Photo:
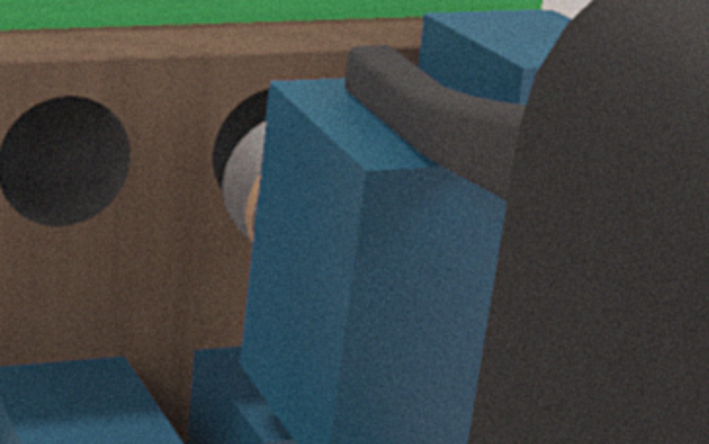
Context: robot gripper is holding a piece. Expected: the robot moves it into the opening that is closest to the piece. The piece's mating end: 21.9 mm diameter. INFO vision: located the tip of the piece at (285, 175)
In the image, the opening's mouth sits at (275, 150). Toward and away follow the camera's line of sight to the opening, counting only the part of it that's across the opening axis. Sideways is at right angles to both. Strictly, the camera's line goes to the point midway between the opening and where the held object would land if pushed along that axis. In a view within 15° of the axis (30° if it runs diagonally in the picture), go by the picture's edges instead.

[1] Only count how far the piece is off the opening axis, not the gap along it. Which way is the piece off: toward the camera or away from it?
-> Toward the camera, 2.9 mm.
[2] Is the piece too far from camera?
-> No
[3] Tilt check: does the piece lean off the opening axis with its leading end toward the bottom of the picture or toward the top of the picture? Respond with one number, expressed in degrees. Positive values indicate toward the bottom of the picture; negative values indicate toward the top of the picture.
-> -3
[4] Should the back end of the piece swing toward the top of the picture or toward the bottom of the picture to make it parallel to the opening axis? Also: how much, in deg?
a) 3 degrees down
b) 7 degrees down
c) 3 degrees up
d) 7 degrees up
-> c
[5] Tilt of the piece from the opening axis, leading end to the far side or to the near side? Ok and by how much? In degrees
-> near side, 2 degrees
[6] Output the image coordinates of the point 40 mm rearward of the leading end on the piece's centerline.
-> (400, 296)
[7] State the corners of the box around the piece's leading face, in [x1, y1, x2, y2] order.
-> [223, 114, 347, 235]
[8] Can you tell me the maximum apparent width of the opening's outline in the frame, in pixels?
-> 134 px
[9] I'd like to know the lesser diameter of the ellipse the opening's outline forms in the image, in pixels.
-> 117 px
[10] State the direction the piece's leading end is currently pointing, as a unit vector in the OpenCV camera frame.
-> [-0.25, -0.33, 0.91]
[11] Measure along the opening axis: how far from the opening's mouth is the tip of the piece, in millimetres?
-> 12.5 mm
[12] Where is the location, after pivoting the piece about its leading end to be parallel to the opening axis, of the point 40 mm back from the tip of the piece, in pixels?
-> (402, 279)
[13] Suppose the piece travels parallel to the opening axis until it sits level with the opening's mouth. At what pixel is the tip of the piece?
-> (256, 149)
